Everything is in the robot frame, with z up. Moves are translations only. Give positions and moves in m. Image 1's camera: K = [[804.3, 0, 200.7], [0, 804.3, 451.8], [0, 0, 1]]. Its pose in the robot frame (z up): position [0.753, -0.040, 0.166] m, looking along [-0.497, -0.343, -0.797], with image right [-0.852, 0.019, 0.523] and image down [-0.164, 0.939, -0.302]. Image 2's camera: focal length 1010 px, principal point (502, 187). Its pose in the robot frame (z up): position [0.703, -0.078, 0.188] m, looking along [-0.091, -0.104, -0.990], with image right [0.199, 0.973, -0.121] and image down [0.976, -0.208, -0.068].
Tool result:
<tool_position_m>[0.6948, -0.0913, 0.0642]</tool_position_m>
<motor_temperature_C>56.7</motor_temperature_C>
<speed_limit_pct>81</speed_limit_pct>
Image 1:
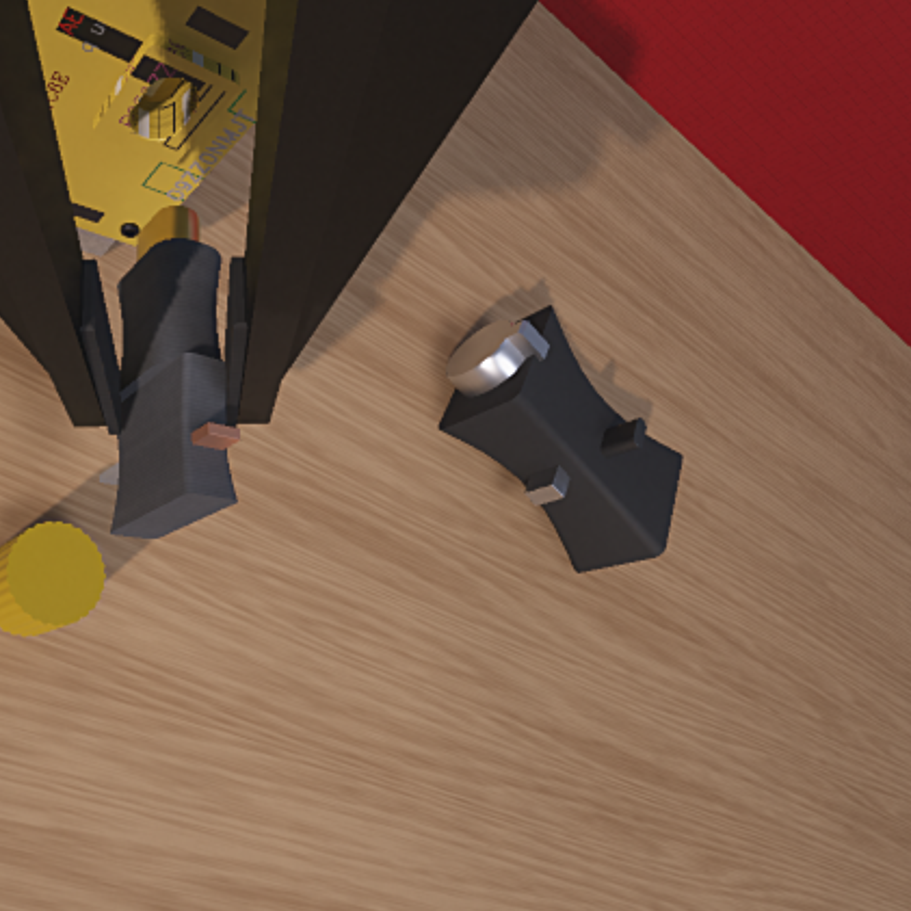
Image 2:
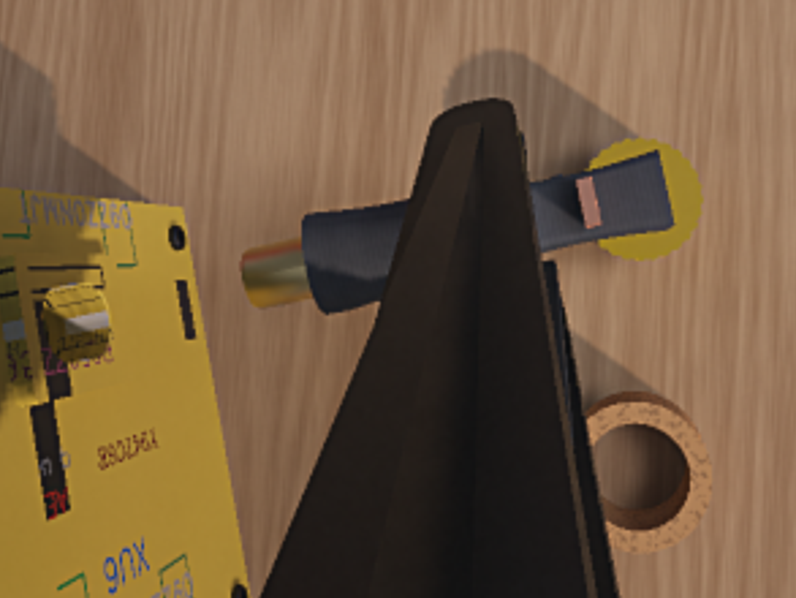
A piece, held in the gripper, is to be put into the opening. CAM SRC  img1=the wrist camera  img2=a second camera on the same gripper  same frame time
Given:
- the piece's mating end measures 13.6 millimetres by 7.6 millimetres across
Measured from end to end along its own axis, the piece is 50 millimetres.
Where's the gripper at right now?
[0.6948, -0.0913, 0.0642]

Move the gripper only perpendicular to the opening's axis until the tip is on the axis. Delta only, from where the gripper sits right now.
[0.0007, 0.0000, 0.0000]

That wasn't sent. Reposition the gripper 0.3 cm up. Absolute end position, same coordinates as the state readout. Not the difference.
[0.6948, -0.0913, 0.0672]
